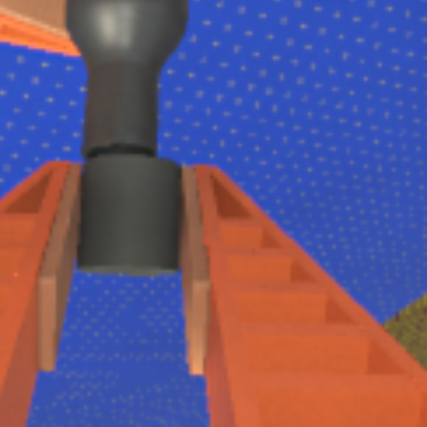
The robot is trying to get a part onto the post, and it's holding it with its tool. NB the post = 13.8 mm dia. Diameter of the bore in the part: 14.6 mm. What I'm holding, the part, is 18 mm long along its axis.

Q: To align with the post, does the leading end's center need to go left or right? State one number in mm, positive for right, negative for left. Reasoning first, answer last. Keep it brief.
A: Leading end at [132, 165], post at [119, 157]
Gap along the axis ≈ 1.7 mm
Pushed straight on, it lands at [133, 156]
Its miss has a component of 13.9 px right
Scale that way ≈ 5.61 px/mm
Offset = 13.9 / 5.61 = 2.5 mm
=> -2.5

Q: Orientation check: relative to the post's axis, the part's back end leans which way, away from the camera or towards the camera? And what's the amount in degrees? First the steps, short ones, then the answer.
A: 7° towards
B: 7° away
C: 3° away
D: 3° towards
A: If it were straight, the part would be seen about 71° from end-on
It's seen about 78° from end-on
Its back end leans 78 - 71 = 7° away from the camera, so its leading end points towards the camera
=> B

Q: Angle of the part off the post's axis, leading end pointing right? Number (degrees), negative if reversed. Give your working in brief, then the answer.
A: Leading end at [132, 165]
10 mm back along its center line: [130, 223]
If it were straight, that would be at [130, 222]
The difference has a component of 0.0 px left
At about 5.88 px/mm, that's 0.0 / 5.88 = 0.0 mm
Its back end leans asin(0.0 / 10) = 0° that way
=> 0
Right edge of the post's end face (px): [157, 158]
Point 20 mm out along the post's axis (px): [112, 275]
